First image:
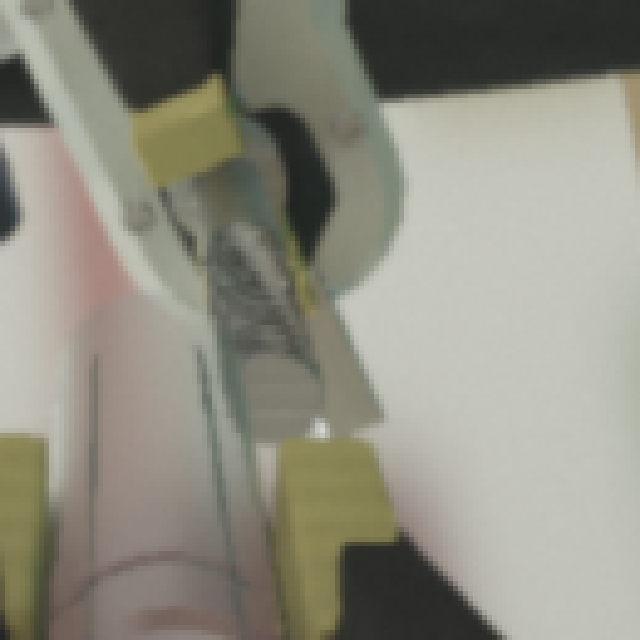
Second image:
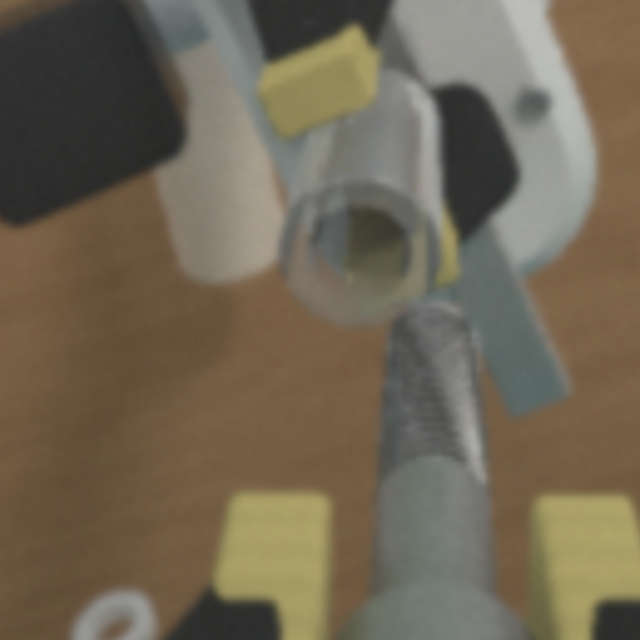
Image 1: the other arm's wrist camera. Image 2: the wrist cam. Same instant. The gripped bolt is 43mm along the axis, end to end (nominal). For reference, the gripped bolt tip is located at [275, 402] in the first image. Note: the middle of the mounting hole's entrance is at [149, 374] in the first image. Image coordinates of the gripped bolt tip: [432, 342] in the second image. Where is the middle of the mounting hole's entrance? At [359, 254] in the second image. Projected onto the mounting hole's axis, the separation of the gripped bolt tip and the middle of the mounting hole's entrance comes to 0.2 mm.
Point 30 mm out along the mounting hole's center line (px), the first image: [138, 197]
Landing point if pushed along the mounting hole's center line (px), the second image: [432, 341]
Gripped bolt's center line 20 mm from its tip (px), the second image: [432, 492]
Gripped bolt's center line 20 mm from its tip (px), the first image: [245, 269]
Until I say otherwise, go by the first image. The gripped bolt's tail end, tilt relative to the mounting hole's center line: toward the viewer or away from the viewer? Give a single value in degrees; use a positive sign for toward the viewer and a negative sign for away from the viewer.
0
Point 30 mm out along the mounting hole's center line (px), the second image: [332, 476]
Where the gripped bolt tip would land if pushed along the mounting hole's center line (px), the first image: [276, 403]
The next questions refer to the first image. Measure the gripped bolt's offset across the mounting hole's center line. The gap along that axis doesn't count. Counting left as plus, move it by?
9 mm
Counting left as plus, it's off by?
-9 mm
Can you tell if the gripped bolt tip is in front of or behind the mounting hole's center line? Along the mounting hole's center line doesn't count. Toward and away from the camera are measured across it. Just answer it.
Behind
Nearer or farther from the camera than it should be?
farther
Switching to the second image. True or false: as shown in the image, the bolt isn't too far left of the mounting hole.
True
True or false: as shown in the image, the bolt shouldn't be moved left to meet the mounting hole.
False
